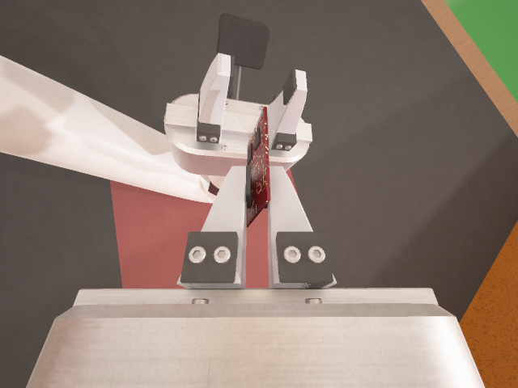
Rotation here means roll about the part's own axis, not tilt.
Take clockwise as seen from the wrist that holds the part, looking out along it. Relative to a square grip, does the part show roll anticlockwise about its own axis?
no
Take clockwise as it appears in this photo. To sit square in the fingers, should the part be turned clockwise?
no
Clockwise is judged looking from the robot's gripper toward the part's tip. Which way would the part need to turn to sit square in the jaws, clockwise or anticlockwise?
anticlockwise
